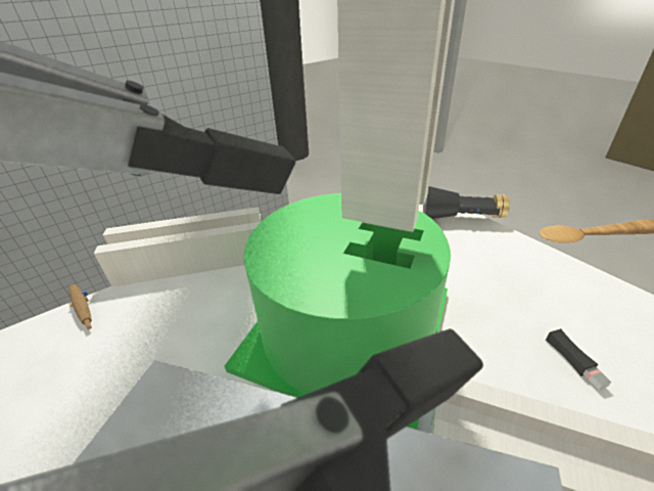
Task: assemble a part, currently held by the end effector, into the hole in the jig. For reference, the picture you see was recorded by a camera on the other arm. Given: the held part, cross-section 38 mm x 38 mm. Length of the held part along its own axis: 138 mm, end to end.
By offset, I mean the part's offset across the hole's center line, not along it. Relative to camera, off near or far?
Near
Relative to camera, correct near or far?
Far
